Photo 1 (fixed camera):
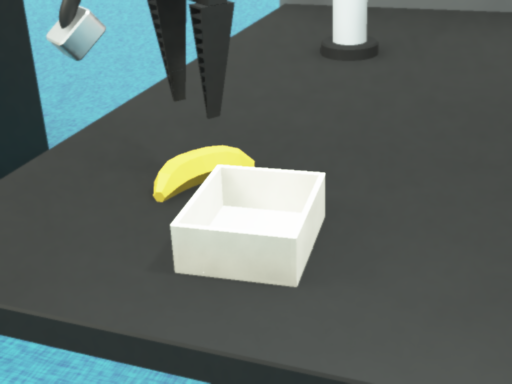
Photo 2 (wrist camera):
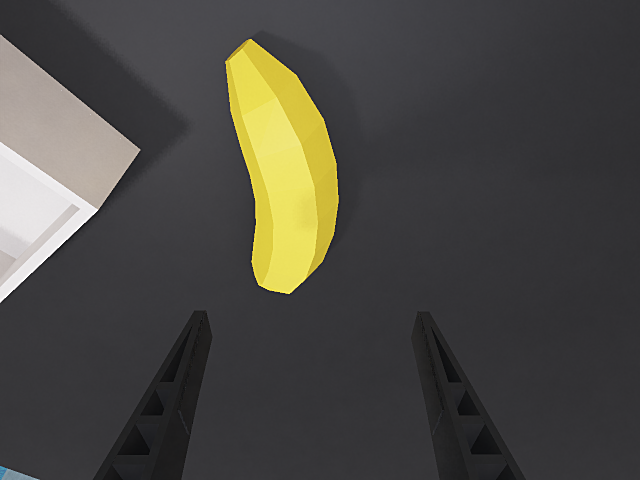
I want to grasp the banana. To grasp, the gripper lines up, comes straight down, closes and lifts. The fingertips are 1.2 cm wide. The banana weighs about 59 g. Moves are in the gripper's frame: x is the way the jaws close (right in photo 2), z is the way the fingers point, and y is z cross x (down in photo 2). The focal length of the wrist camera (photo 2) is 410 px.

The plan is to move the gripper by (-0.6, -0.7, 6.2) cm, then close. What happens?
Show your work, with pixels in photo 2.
Open fingertips: (221, 193) and (373, 194)
Their height above the table: 1.1 cm
Way in: clear.
The fingers overlap it by 1.8 cm from their tips.
Width at the pads: 3.3 cm
Once gripped, the pads press on it head-on.
Weight: about 59 g
Center of mass: (287, 199), 0.4 cm horizontally from the middle of where it's gripped
The pads can hold that.
Answer: It's held firmly, and lifts cleanly.

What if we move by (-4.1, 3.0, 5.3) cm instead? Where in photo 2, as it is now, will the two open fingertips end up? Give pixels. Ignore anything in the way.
(151, 272) and (290, 273)

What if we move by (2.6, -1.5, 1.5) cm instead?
(297, 255) and (496, 256)

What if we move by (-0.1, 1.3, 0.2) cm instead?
(212, 345) and (402, 345)

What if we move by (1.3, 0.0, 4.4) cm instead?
(266, 233) and (426, 235)
